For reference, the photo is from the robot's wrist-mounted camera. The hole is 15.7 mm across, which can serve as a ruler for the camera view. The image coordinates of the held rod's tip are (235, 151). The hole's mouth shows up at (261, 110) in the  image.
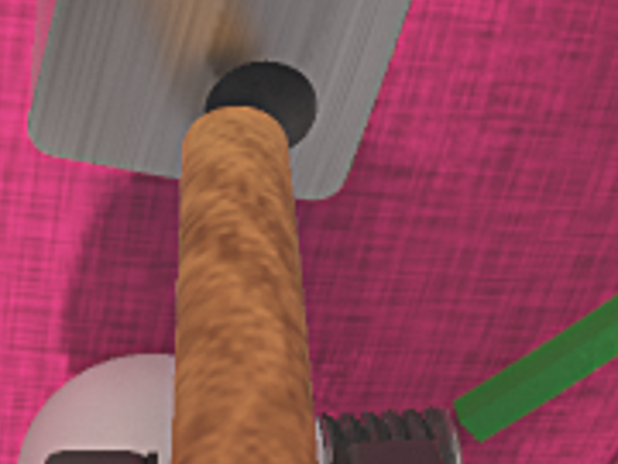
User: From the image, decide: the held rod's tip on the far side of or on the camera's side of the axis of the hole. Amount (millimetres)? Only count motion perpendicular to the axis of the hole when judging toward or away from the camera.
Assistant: 0 mm
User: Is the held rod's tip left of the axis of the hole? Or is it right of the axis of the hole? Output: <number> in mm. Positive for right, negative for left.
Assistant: -5
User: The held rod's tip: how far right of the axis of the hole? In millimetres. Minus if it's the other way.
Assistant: -5
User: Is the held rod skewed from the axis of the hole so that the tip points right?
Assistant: yes
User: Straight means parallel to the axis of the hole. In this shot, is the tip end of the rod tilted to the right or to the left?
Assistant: It's tilted to the right.
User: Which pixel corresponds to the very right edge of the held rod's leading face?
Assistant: (287, 142)
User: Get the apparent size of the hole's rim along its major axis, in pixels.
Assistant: 114 px
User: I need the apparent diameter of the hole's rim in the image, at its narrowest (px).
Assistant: 95 px
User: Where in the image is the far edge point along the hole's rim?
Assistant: (270, 156)
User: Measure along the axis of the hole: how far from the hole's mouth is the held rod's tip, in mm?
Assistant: 8 mm
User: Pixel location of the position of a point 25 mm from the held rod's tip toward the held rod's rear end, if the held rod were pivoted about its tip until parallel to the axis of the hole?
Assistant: (257, 271)
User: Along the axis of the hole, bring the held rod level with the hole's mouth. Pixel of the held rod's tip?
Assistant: (229, 119)
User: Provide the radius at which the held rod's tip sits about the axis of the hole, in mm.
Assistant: 5 mm
